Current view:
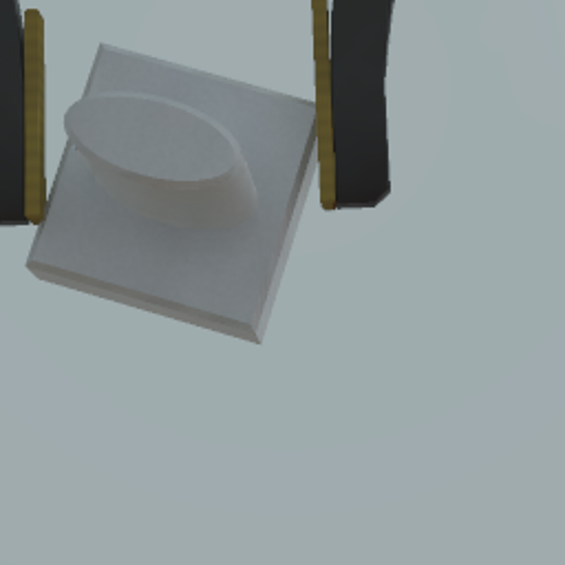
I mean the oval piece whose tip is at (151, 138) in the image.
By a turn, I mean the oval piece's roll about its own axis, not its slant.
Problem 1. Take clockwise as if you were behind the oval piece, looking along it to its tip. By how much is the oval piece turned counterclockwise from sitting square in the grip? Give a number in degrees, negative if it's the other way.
+19.2

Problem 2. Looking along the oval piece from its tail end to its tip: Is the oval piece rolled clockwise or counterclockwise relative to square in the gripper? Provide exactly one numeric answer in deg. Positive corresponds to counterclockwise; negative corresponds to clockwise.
+19.2
